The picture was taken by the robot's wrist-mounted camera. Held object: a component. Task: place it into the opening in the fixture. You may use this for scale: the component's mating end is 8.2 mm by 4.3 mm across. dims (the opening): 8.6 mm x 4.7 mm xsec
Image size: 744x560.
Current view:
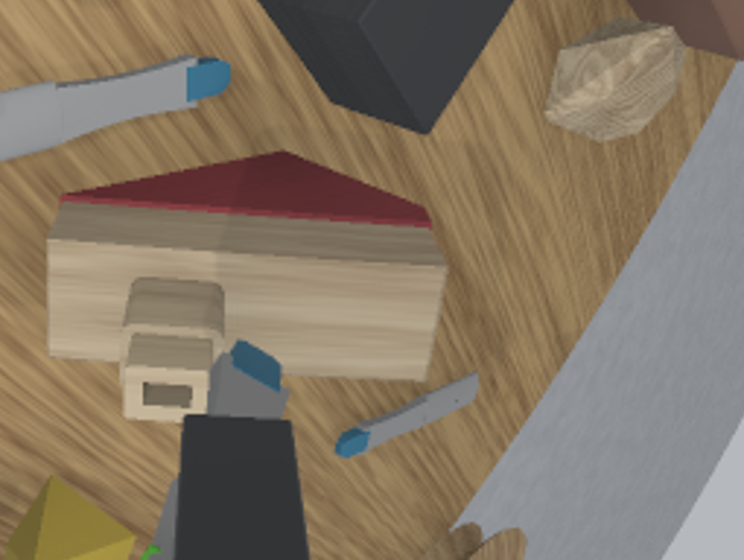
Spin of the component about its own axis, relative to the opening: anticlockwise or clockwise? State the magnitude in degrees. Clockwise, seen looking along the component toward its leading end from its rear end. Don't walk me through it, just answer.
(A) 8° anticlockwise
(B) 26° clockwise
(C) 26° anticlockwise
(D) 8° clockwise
B

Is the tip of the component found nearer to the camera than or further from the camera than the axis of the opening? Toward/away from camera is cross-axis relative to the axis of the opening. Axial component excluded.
nearer

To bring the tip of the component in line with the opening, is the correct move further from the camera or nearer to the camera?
further

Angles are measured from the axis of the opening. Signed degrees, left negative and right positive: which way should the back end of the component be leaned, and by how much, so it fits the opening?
+6°

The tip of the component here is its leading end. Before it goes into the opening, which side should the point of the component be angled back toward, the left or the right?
It should be angled back toward the left.

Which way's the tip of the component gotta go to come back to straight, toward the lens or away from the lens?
Toward

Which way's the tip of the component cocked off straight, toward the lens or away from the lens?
Away
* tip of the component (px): [254, 354]
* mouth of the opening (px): [167, 395]
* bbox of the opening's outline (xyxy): [142, 382, 192, 408]
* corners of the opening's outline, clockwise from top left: [143, 382], [192, 386], [191, 408], [142, 404]
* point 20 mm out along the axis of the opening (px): [160, 464]
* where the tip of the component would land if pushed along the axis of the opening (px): [253, 335]
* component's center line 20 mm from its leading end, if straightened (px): [258, 423]
